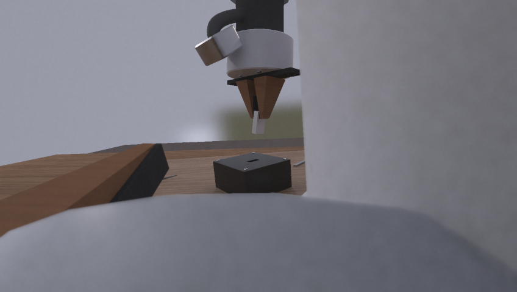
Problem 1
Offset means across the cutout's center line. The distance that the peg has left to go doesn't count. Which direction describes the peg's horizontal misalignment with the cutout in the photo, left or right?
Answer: Right
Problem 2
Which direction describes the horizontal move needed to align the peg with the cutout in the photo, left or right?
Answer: Left
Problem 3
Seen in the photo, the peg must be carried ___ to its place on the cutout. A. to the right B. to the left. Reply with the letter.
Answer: B
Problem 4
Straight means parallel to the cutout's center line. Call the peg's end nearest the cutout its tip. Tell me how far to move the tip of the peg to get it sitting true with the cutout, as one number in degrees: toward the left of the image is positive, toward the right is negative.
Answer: -11°
